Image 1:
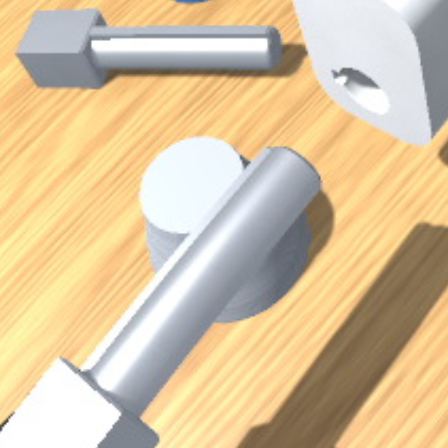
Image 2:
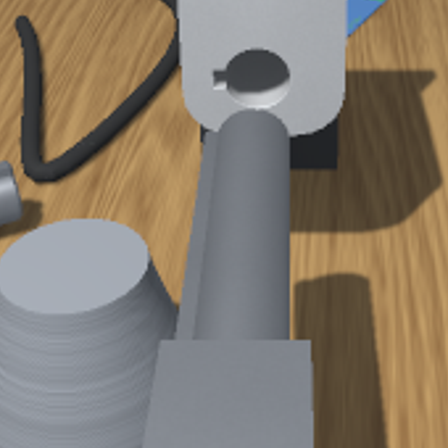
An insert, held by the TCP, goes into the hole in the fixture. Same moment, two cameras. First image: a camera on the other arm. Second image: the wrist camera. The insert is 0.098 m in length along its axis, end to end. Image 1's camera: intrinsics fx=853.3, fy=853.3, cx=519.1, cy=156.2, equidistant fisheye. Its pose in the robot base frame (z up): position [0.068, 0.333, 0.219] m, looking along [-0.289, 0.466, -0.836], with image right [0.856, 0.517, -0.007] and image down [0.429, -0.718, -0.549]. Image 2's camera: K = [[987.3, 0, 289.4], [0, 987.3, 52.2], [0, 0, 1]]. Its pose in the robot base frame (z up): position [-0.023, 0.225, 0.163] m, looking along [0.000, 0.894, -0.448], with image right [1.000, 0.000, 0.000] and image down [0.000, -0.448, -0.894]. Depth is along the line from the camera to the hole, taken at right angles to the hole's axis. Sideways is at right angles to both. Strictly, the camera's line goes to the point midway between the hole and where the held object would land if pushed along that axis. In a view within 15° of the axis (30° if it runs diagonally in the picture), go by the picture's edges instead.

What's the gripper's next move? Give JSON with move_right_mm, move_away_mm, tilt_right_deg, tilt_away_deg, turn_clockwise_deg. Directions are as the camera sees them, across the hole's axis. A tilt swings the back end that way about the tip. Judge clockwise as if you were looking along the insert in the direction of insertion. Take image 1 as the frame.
{"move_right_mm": 0.0, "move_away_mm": 0.0, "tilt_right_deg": 0, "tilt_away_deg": 0, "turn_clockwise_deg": 0}

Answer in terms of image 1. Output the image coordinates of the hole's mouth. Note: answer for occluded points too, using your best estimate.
(363, 90)

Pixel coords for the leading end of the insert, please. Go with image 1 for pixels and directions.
(299, 165)

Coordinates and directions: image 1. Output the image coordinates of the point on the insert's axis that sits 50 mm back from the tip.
(161, 334)

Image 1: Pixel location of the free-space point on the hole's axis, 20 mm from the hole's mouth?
(313, 149)

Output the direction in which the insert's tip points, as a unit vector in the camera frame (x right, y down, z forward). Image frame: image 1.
[0.52, -0.72, 0.47]

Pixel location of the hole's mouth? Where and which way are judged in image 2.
(257, 79)

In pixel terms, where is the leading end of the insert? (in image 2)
(253, 137)

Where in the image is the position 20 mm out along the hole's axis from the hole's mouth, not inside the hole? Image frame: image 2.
(254, 124)

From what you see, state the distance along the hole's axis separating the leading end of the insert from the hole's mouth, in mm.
25.0 mm

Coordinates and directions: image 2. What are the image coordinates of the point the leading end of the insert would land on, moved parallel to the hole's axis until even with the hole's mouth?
(257, 79)

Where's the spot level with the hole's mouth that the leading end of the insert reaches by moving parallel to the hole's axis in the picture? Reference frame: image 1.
(363, 90)
